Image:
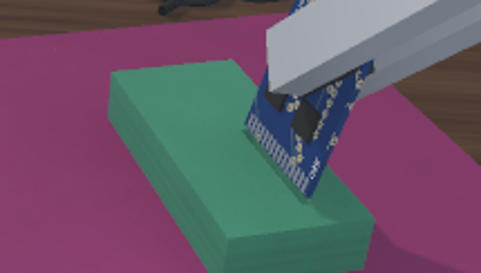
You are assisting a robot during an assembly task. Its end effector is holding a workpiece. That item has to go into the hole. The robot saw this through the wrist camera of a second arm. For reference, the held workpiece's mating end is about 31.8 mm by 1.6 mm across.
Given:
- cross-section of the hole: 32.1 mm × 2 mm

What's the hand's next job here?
Swing the workpiece's top 11.9° left and 7.0° towards the camera, pivoting on its bottom. Shift the workpiece 1.8 mm away from the camera. Then push it straight in.
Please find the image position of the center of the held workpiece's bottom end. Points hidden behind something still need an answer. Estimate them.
x=275, y=159
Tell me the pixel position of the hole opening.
x=275, y=165
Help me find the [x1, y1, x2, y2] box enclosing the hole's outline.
[242, 129, 311, 204]
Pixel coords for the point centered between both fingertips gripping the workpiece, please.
x=305, y=69
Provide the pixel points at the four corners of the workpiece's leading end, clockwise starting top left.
x=244, y=124, x=249, y=125, x=311, y=198, x=304, y=197
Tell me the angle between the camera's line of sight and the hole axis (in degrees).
58.8°
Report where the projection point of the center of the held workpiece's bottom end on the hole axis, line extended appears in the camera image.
x=276, y=155
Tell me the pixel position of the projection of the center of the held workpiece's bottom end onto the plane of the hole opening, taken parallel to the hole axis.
x=274, y=168
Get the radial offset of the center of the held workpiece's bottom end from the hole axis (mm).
1.8 mm
